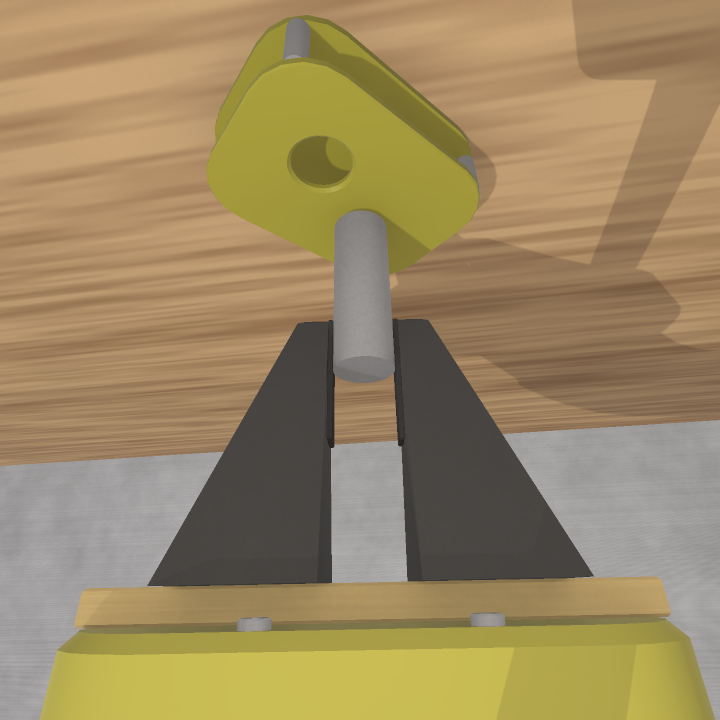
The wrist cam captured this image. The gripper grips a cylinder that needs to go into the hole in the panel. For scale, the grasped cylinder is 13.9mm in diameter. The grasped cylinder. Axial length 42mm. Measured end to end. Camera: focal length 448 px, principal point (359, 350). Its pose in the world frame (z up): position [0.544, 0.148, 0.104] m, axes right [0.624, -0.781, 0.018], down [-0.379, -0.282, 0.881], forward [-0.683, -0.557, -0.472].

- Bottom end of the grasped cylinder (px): (360, 229)
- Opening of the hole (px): (321, 166)
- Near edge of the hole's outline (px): (320, 138)
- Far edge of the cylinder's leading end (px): (359, 247)
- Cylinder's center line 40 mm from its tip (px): (363, 363)
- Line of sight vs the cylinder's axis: 47°
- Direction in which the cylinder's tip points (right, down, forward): [-0.02, -0.88, 0.47]
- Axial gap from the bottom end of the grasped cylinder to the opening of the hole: 1.5 mm
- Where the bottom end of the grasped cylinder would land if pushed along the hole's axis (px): (360, 225)
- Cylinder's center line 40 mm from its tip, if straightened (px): (363, 363)

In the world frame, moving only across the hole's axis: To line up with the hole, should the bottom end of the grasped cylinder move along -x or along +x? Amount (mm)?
+x, 9.5 mm

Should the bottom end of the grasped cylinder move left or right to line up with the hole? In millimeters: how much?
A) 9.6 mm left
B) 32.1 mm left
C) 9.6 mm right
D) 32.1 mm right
A

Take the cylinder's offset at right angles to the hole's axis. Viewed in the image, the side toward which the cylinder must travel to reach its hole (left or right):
Left

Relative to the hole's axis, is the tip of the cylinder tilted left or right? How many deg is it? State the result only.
0°

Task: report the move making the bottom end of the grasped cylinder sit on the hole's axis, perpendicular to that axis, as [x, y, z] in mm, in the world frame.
[9.5, 19.1, 0.0]

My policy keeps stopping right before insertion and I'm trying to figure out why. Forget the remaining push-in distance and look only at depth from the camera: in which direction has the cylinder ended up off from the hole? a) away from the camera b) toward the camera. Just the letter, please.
a

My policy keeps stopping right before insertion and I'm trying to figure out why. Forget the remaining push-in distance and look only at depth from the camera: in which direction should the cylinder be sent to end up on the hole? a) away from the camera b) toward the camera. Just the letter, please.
b

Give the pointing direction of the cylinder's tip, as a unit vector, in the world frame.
[0.00, 0.00, -1.00]

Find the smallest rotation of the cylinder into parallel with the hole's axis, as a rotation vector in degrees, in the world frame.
[0, 0, 0]
